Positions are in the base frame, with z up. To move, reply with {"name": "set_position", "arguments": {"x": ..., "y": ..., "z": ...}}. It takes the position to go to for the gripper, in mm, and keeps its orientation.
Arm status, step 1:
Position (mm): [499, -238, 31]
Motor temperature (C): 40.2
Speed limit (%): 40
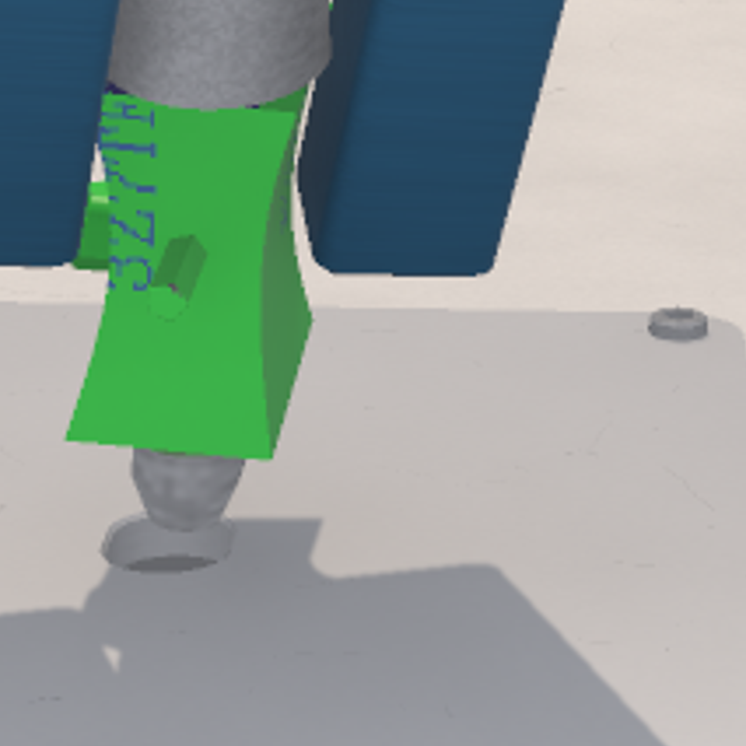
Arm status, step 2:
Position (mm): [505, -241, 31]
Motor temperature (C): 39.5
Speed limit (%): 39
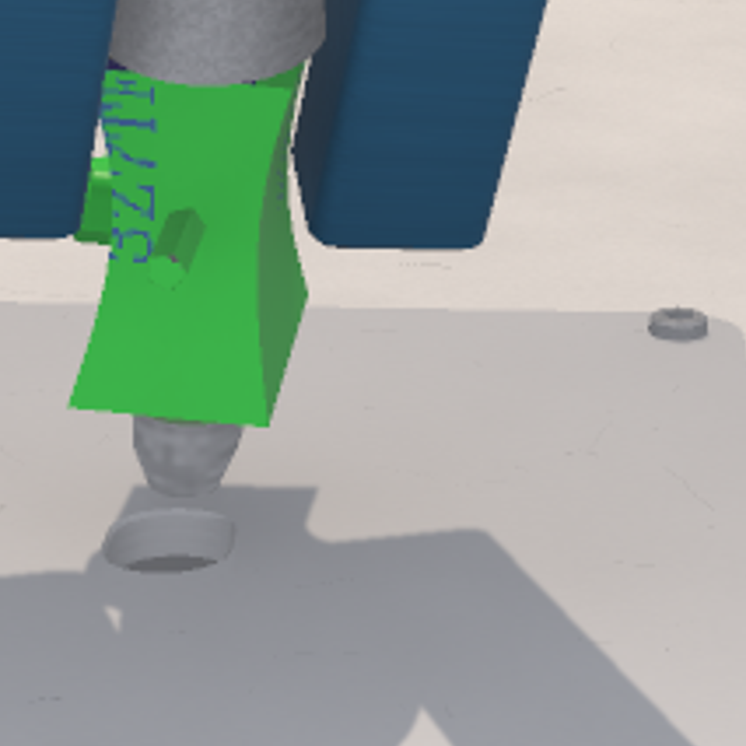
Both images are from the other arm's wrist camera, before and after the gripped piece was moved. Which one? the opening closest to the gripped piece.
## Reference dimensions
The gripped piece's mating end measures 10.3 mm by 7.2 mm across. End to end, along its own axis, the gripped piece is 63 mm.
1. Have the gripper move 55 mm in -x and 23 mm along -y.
{"name": "set_position", "arguments": {"x": 450, "y": -264, "z": 31}}

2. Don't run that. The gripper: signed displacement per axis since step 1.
[6, -3, 0]
